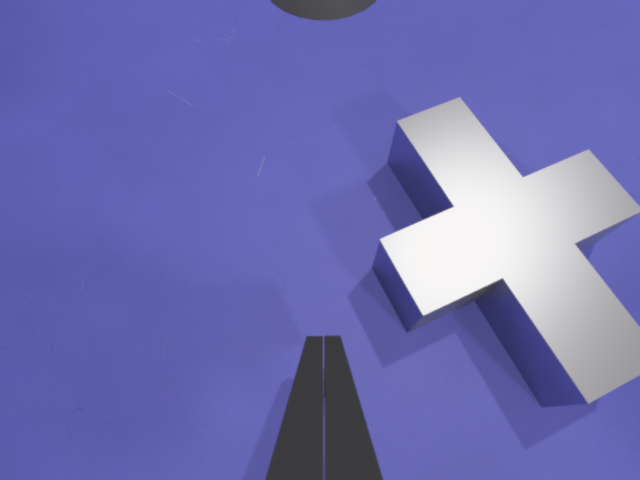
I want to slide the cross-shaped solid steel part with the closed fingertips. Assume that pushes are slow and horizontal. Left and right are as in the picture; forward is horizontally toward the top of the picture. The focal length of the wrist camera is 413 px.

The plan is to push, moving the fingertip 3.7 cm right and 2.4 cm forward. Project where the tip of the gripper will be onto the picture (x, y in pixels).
[467, 257]

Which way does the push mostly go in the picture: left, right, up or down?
right

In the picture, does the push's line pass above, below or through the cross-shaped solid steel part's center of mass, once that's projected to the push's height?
Through it

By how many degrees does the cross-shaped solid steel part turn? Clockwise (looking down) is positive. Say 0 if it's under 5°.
0
